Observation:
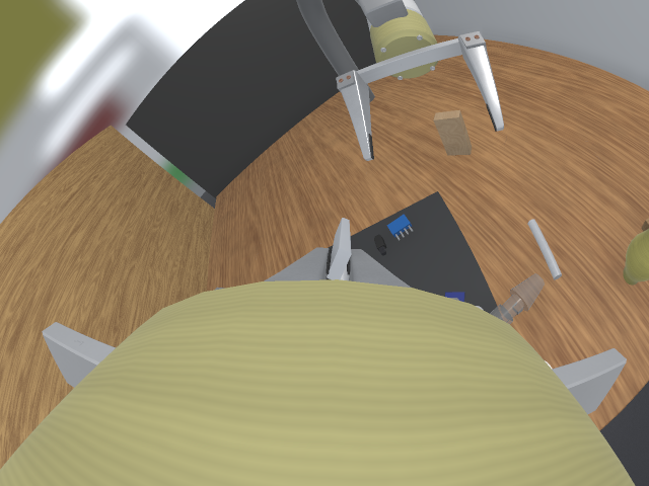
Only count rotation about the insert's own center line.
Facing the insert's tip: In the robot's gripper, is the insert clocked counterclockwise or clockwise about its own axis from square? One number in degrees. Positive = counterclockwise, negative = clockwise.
+20
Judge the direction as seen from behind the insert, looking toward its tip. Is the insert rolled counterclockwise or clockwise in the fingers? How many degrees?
Clockwise, 20°
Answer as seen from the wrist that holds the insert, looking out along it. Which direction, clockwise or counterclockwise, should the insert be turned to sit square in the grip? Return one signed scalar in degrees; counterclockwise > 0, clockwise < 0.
+20
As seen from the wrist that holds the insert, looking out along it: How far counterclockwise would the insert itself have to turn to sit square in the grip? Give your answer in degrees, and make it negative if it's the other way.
+20
